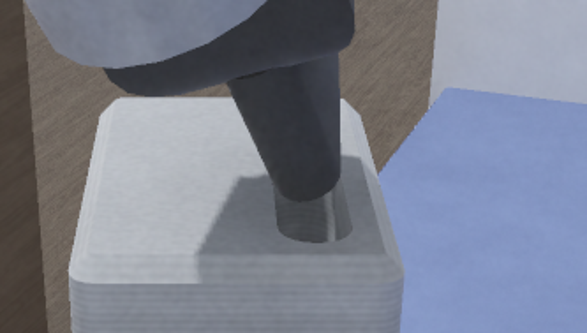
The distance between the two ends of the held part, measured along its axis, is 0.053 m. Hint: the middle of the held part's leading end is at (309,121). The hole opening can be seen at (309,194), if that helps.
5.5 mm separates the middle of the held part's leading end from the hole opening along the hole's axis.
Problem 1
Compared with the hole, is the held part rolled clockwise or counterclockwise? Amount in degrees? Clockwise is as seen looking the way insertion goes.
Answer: Clockwise, 7°

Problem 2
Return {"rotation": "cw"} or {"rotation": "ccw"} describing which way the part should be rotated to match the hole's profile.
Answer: {"rotation": "ccw"}

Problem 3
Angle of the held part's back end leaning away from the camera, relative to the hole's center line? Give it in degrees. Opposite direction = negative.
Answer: -24

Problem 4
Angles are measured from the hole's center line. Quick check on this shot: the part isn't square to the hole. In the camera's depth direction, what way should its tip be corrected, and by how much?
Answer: Toward the camera, 24°

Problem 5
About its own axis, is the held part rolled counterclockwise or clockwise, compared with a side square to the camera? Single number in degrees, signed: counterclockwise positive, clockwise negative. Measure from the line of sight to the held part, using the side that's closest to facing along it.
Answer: -15

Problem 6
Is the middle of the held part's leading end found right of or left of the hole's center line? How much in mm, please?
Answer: Left, 0.2 mm

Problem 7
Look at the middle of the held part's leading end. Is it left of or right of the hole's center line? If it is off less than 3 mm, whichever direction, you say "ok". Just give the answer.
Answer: ok

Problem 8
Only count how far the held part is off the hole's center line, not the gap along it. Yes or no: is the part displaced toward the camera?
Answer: No

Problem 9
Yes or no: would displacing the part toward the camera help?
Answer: Yes

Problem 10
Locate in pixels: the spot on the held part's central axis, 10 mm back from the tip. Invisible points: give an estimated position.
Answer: (272,31)

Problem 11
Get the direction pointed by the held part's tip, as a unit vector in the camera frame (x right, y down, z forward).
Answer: [0.36, 0.54, 0.76]

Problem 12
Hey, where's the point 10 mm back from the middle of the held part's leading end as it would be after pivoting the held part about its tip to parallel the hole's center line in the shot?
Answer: (315,1)

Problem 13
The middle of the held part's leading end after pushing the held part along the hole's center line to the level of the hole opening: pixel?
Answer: (307,182)
